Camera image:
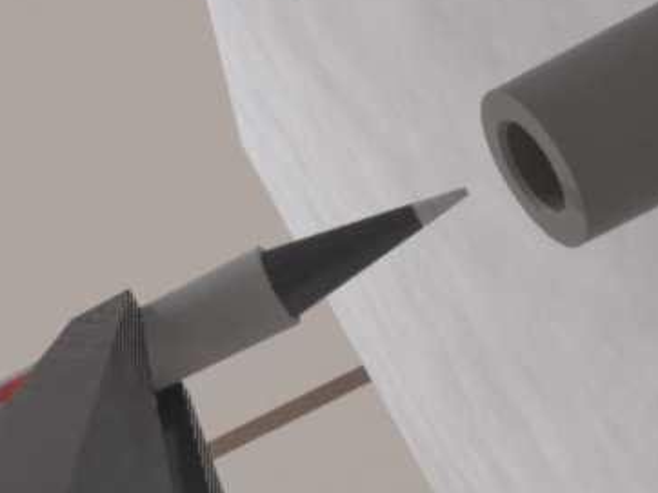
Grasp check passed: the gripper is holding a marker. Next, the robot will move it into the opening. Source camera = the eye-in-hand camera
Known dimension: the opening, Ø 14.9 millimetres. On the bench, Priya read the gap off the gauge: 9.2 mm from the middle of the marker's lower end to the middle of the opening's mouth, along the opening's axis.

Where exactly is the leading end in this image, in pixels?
(467, 190)
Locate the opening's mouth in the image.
(530, 169)
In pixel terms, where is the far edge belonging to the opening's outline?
(515, 177)
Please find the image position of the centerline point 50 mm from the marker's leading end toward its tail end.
(177, 335)
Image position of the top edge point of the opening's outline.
(504, 125)
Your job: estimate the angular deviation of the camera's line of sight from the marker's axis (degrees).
88 degrees
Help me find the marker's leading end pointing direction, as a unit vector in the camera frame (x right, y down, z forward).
[0.83, -0.45, -0.32]
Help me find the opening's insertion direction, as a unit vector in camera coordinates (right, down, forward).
[0.88, -0.47, -0.11]
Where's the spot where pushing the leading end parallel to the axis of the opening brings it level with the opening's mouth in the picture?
(525, 160)
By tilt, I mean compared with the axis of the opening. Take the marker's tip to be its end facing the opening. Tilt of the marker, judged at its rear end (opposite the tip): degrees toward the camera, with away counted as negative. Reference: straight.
-12°
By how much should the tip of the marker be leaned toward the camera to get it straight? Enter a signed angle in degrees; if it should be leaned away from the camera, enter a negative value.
-12°
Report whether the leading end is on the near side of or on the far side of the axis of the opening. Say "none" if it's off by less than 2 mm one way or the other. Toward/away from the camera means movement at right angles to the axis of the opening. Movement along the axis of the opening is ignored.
none
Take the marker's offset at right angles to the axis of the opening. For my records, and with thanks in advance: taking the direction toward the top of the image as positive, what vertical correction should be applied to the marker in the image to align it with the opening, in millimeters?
-1 mm
